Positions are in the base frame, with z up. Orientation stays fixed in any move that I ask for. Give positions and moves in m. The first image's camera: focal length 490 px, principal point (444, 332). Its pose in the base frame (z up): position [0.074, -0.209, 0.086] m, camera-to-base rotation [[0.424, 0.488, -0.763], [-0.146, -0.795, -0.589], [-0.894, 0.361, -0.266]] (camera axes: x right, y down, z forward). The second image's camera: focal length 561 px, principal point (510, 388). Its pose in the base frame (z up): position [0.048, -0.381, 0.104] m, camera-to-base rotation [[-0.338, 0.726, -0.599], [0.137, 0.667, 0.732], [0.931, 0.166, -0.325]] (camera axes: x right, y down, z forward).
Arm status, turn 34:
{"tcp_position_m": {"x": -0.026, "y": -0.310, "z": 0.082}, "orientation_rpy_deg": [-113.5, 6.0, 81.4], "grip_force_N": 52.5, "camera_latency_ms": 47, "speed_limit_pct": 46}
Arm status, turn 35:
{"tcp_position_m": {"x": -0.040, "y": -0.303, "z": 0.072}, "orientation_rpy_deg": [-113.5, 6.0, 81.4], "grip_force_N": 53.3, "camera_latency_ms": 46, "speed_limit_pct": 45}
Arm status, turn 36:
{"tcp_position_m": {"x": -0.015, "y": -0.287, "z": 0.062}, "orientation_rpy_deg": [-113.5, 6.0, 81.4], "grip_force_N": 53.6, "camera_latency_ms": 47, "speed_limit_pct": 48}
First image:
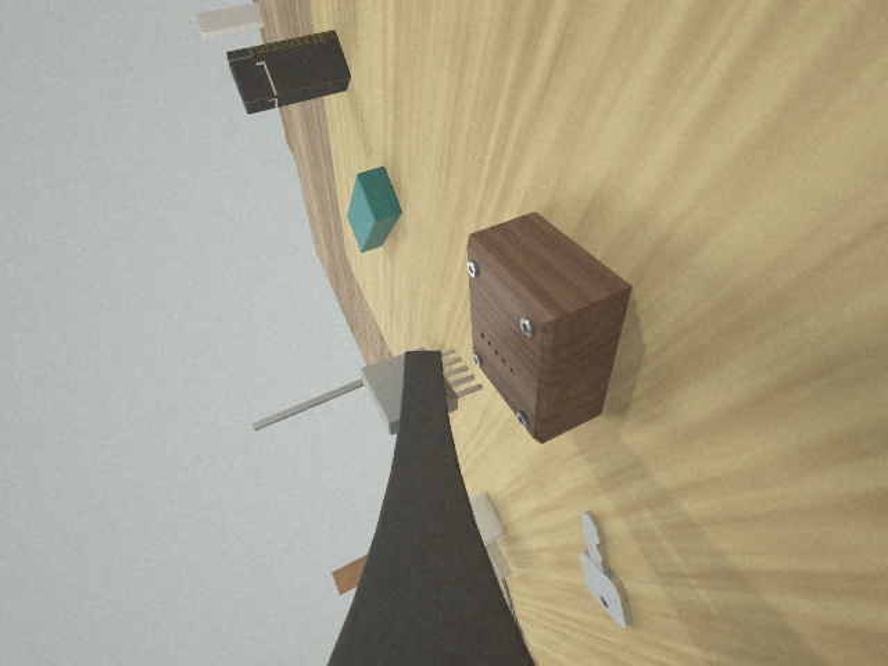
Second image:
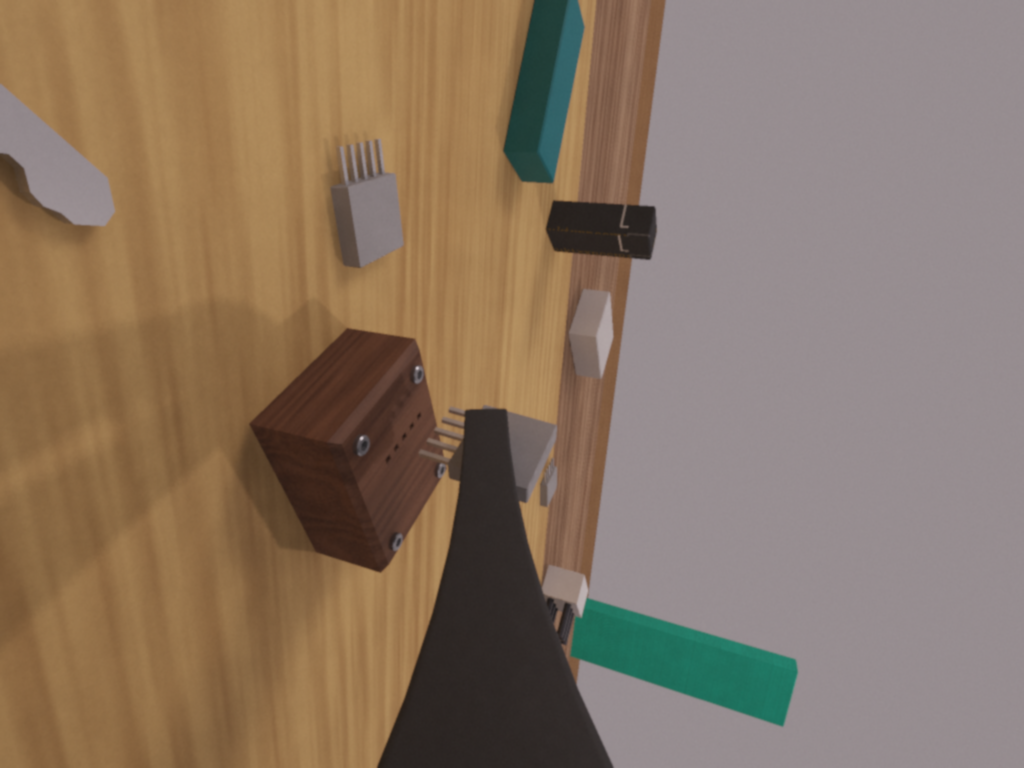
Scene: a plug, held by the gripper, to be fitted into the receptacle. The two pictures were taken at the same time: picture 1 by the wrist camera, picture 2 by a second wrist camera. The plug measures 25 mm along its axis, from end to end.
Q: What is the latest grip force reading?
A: 53.6 N
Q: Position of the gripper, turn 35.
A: {"x": -0.040, "y": -0.303, "z": 0.072}
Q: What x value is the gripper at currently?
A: -0.015 m
